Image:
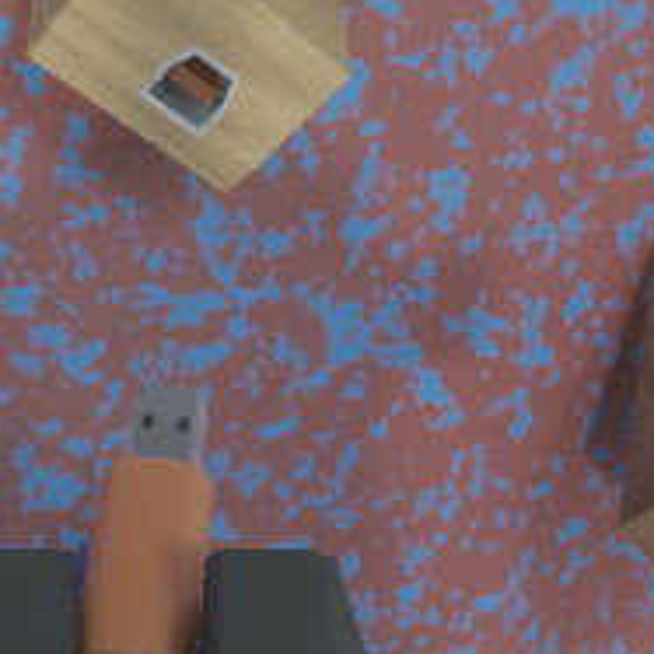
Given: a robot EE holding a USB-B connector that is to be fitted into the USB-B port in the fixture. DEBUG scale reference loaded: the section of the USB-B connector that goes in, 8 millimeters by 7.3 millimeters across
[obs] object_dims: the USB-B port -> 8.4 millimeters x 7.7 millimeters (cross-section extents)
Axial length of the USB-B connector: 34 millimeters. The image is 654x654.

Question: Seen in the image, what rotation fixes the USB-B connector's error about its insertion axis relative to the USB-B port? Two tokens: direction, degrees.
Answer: clockwise 38.2
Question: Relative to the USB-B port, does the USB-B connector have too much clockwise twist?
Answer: No.
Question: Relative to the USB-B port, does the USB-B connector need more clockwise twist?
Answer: Yes.
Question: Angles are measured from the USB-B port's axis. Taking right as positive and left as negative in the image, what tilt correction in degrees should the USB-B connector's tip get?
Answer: -5.3°
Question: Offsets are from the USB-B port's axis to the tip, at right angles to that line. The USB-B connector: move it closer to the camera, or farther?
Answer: Closer
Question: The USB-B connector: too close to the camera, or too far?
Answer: Too far
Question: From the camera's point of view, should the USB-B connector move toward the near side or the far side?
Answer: Toward the near side.
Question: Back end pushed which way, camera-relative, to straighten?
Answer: Away from the camera.
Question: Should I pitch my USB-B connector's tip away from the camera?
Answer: No.
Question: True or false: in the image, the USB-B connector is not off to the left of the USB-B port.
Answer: False
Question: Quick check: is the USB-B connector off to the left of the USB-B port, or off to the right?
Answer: It's off to the left.
